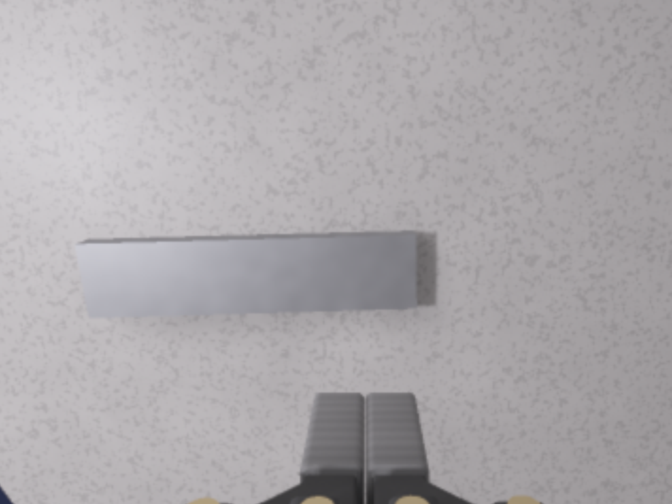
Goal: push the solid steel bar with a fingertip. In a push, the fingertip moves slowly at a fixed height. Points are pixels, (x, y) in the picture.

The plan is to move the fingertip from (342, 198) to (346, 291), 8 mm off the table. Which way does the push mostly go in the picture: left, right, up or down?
down

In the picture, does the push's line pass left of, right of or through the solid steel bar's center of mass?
Right of it

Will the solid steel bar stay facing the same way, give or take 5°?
No.
